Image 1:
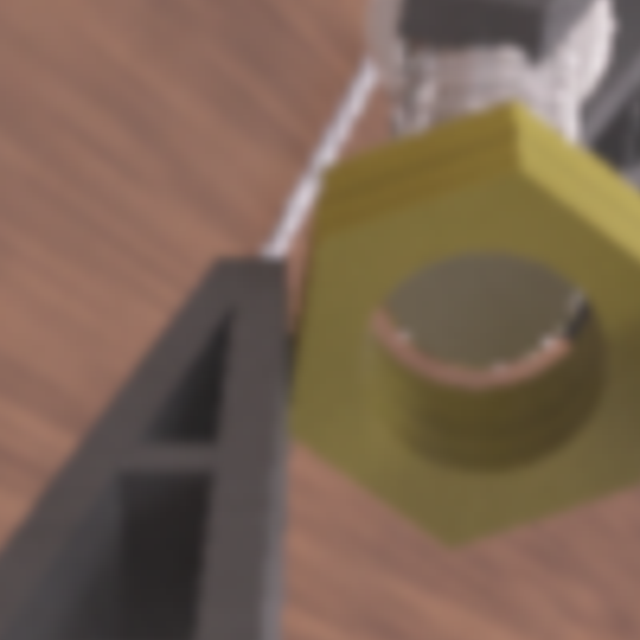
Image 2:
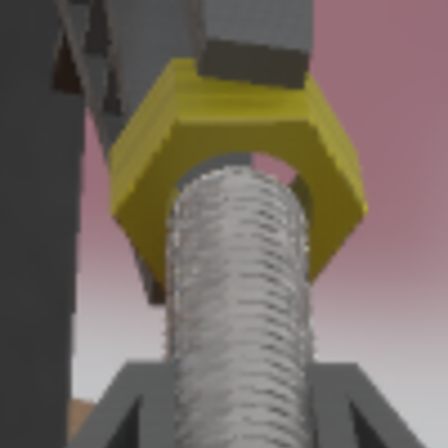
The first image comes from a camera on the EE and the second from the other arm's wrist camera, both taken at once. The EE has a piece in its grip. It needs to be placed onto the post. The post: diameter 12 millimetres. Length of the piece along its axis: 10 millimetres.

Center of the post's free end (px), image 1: (478, 276)
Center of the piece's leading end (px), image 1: (478, 281)
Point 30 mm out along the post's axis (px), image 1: (471, 515)
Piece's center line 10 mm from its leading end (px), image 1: (484, 362)
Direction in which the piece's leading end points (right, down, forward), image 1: [0.00, -0.40, 0.92]
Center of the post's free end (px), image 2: (235, 224)
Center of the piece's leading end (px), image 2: (240, 215)
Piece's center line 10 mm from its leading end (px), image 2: (232, 152)
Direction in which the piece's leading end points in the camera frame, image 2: [0.04, 0.62, -0.79]
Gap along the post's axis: 1.7 mm
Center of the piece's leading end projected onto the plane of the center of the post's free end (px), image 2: (240, 225)
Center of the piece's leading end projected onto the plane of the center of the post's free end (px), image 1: (479, 270)

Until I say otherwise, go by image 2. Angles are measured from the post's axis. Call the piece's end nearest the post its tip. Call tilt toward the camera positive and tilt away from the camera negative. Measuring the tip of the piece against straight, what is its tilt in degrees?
-3°

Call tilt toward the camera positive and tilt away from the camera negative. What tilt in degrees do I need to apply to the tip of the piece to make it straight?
+3°
